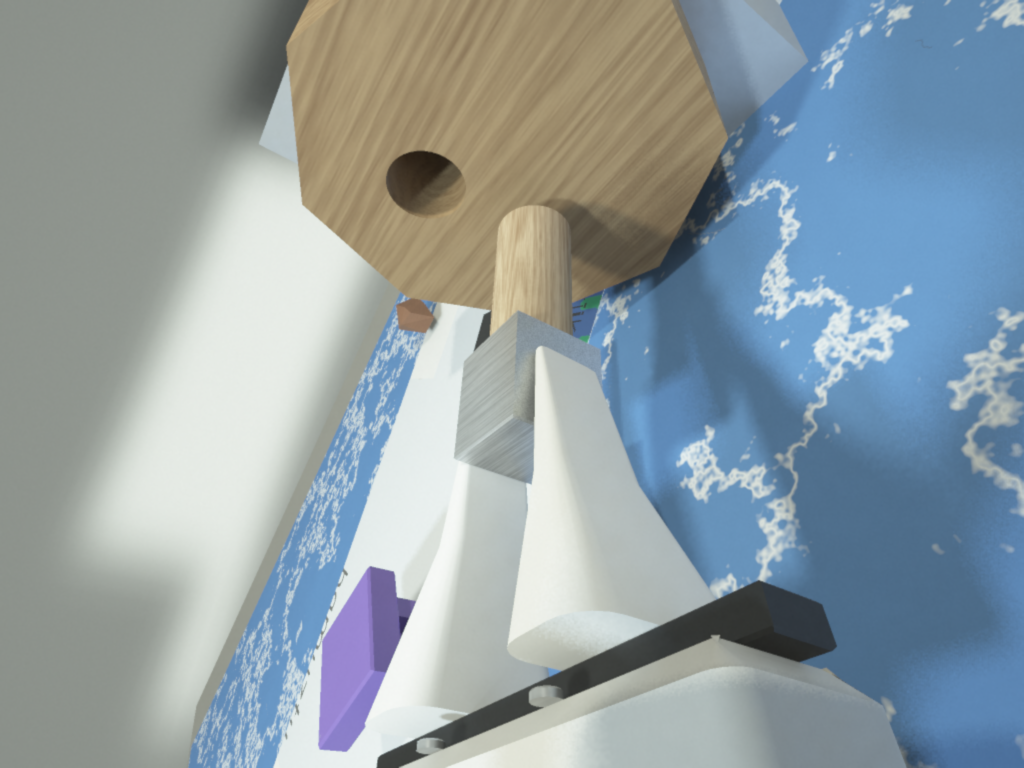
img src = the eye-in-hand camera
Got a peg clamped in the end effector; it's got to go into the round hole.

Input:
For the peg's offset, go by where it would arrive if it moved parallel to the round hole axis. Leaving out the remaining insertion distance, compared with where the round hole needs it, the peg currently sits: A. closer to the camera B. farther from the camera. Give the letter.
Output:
B
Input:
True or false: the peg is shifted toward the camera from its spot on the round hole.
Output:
False
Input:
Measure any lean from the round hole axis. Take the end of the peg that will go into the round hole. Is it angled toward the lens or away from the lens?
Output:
Toward the lens
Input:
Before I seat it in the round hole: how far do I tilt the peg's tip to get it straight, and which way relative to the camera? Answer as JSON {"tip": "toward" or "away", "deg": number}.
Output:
{"tip": "away", "deg": 2}
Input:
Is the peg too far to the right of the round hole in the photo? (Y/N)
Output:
Y
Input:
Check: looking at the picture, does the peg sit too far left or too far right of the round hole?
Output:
Too far right
